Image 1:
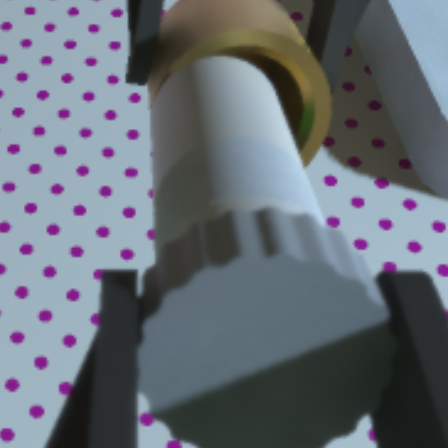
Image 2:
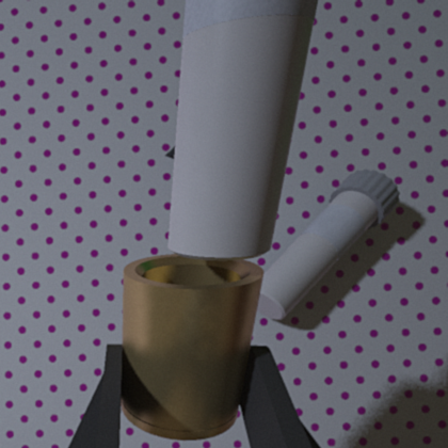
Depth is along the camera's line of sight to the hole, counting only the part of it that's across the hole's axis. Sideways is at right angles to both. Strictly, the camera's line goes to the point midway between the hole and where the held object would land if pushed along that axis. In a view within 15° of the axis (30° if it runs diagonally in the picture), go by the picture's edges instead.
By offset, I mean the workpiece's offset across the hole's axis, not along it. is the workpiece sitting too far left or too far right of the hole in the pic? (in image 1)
too far left
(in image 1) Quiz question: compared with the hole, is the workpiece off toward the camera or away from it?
Toward it
